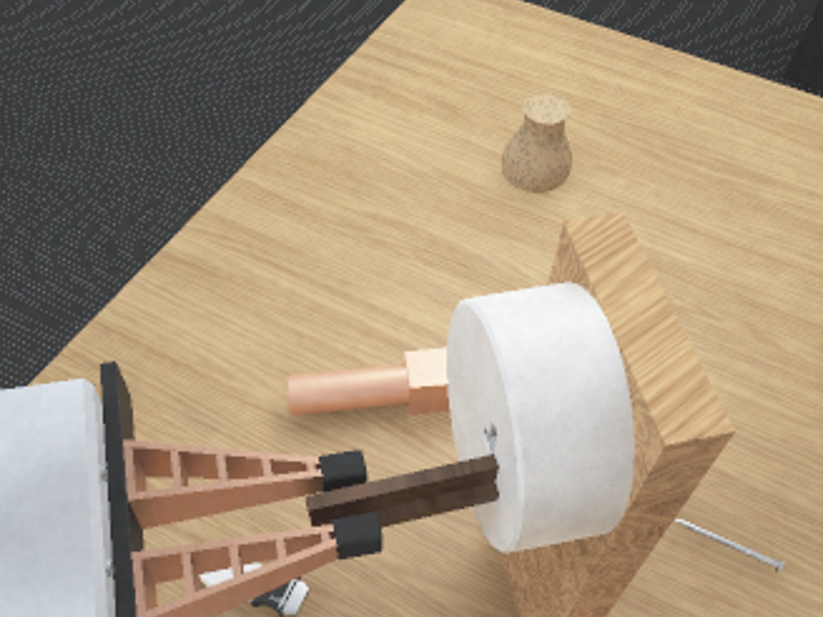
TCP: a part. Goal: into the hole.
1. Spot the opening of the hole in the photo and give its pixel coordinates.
[491, 440]
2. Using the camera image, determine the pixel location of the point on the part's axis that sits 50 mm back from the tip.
[354, 504]
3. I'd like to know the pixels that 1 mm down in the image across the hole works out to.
2.9
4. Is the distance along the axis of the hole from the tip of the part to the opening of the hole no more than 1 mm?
yes
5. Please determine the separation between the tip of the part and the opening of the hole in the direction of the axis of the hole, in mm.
0.5 mm
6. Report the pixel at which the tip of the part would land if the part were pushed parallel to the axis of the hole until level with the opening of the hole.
[495, 471]
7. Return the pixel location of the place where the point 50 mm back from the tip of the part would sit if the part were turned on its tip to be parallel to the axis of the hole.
[352, 498]
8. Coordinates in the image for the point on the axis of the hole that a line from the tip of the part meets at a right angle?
[490, 440]
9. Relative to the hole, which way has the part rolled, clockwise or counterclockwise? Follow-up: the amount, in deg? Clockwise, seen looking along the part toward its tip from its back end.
Unclear from this view: probably between 20 degrees clockwise and 8 degrees counterclockwise. A closer look or another angle would help.
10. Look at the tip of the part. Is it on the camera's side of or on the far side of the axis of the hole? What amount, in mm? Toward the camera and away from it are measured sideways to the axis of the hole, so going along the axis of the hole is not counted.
Unclear from this view: probably between 5.0 mm to the camera's side and 9.0 mm to the far side. I'd look again from closer, or from another side.
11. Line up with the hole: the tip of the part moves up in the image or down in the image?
up
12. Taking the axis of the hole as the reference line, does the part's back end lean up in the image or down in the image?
down
